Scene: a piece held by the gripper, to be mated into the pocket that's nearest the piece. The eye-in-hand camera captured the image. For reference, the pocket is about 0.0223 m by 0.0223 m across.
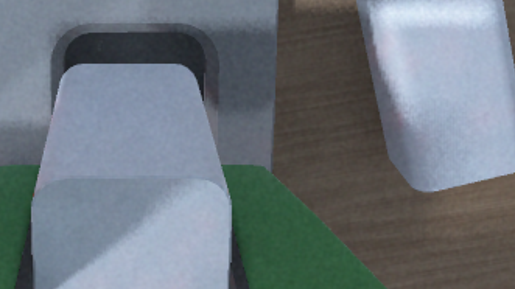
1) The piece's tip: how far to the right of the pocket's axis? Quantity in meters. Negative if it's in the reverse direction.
-0.0011
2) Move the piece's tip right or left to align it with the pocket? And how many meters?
right, 0.0011 m
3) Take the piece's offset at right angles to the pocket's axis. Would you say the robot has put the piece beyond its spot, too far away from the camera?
Yes
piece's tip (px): (128, 129)
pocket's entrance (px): (134, 104)
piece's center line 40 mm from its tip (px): (131, 254)
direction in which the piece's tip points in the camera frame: [0.00, -0.21, 0.98]
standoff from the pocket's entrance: 0.0086 m
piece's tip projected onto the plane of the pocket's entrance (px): (128, 111)
